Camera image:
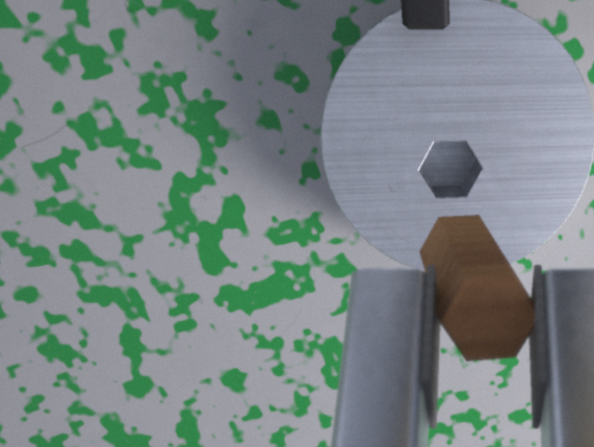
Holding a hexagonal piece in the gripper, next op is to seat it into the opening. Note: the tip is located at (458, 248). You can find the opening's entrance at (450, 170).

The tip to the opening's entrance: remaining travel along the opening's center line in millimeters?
Unclear from nearly end-on: roughly 61 to 82 mm. A look from the side would help.
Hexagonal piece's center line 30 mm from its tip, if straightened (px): (479, 306)

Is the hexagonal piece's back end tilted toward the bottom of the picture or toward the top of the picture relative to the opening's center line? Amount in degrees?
0°

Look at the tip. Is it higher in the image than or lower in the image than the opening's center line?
Lower

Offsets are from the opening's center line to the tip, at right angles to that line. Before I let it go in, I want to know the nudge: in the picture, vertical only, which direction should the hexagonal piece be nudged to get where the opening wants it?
Up
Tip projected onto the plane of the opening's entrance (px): (432, 173)

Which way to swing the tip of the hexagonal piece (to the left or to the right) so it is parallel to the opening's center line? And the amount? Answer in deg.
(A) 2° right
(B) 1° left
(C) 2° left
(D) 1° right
A

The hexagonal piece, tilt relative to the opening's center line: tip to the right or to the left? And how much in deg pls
Left, 2°
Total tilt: 2°
